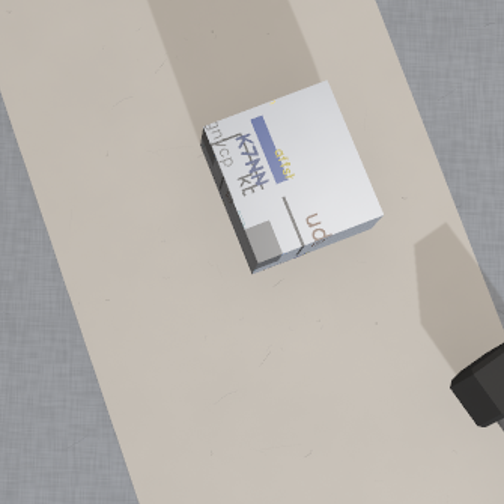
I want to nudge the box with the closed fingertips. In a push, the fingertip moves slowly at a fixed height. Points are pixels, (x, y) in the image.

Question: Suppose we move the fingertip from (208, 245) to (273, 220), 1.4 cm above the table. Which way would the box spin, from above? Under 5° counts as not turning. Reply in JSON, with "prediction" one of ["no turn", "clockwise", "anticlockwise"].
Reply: {"prediction": "anticlockwise"}
